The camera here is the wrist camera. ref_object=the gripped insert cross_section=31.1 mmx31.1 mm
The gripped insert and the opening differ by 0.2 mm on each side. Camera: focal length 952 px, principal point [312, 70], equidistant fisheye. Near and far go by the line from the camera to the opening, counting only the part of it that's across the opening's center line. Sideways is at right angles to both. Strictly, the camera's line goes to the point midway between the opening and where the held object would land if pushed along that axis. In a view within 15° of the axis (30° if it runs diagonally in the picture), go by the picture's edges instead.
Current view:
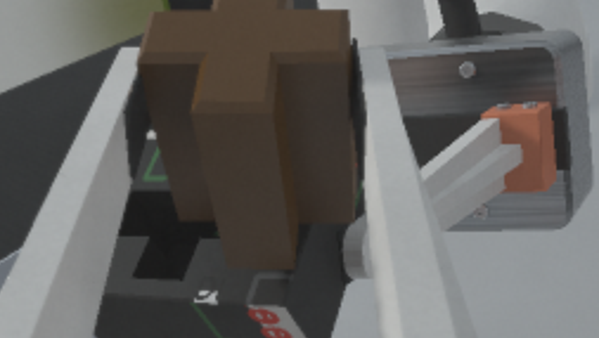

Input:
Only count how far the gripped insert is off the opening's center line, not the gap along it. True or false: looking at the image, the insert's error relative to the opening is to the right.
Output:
True
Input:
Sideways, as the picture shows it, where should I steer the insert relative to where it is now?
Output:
Further left
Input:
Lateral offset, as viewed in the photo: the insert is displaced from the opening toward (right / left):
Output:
Right
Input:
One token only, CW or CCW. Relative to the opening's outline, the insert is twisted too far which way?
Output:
CCW
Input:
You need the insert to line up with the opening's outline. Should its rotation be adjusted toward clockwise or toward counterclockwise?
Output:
It should be adjusted toward clockwise.
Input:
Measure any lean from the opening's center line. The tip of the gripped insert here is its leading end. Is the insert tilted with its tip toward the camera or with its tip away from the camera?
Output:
It's tilted 12° with its tip away from the camera.
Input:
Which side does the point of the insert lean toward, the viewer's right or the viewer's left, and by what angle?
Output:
The viewer's left, 13°
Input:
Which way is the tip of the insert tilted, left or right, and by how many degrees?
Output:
Left, 13 degrees
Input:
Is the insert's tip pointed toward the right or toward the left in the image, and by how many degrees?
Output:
Toward the left, 13°
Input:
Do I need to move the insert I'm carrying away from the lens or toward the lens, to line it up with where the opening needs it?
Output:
I need to move it away from the lens.
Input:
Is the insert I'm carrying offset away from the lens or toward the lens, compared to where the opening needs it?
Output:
It's offset toward the lens.
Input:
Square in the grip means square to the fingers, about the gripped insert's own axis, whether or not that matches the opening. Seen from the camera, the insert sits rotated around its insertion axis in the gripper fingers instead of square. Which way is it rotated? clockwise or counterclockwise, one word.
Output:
clockwise
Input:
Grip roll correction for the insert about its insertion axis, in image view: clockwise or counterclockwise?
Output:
counterclockwise
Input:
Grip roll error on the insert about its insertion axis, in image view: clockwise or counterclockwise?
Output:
clockwise
